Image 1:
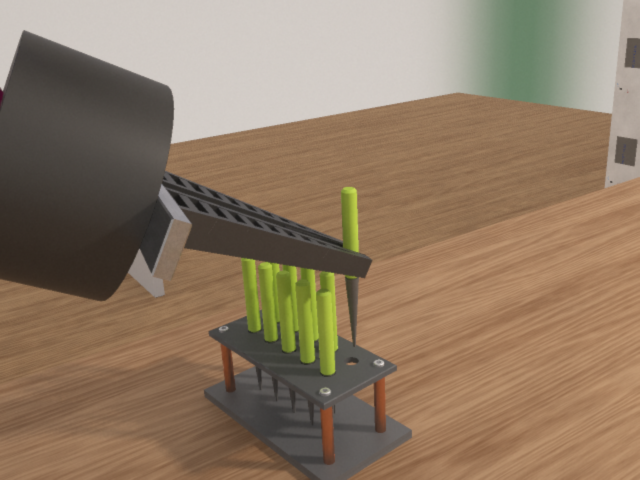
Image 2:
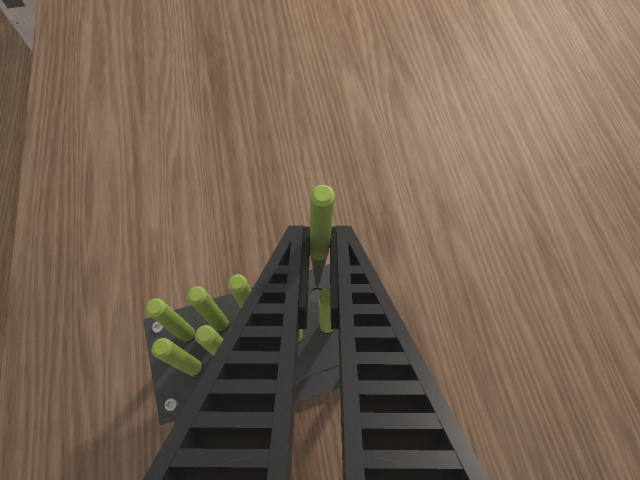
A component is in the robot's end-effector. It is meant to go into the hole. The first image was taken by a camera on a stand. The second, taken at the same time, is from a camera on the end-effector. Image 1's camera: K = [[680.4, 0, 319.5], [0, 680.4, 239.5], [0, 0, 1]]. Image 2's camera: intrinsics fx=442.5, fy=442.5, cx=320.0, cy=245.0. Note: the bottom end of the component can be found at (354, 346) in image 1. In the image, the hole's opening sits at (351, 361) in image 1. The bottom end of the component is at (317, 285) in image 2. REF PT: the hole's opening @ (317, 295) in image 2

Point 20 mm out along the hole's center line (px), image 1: (349, 320)
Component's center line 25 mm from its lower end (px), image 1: (352, 295)
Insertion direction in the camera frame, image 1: [0.05, 0.93, 0.36]
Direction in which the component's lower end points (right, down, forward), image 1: [0.05, 0.92, 0.39]
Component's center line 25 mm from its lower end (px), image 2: (318, 262)
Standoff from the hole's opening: 6.9 mm
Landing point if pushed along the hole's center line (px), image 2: (317, 290)
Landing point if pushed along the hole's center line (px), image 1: (355, 360)

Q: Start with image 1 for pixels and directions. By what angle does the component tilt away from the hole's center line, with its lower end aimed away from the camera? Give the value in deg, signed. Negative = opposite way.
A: 2

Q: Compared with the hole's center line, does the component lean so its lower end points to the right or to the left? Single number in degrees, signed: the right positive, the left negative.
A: 0

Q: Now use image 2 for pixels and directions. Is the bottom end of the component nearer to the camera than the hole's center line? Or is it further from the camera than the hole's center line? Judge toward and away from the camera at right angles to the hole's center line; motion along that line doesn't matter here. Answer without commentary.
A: Further

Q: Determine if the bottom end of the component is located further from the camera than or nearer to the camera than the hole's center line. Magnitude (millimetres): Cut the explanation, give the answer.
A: 1.8 mm further
